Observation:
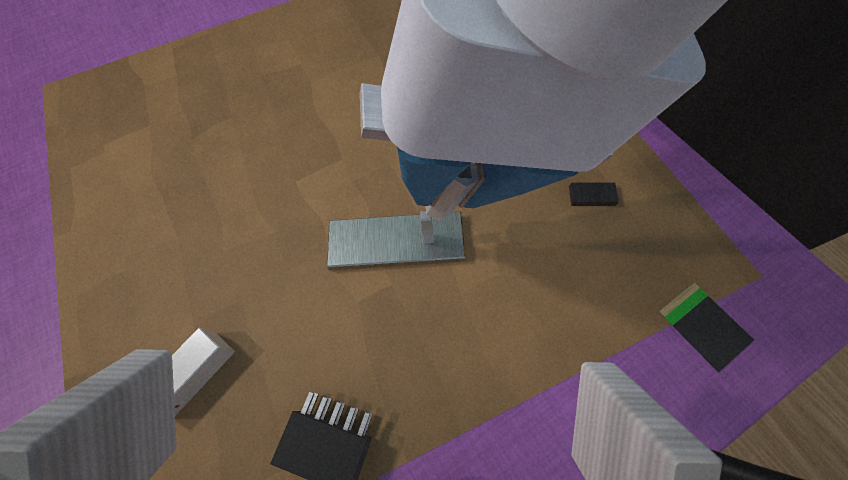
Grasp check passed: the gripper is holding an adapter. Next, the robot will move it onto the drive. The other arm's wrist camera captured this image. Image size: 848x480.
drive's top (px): (425, 214)
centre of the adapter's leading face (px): (437, 208)
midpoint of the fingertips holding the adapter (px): (445, 198)
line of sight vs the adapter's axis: 31 deg
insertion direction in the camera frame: [0.05, 0.40, 0.92]
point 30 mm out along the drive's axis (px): (422, 185)
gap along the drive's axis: 2.9 mm
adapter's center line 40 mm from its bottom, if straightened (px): (434, 166)

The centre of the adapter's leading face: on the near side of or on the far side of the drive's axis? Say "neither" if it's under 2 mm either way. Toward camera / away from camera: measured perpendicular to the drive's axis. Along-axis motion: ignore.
neither

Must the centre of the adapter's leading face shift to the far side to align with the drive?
no

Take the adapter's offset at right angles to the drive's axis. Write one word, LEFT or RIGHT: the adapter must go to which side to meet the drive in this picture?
LEFT

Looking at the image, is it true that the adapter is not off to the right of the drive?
No

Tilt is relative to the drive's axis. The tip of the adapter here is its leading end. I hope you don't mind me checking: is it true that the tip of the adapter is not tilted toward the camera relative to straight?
Yes

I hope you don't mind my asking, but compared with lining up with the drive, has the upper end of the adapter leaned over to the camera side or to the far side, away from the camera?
Camera side

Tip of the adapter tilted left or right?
Left

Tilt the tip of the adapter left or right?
Right
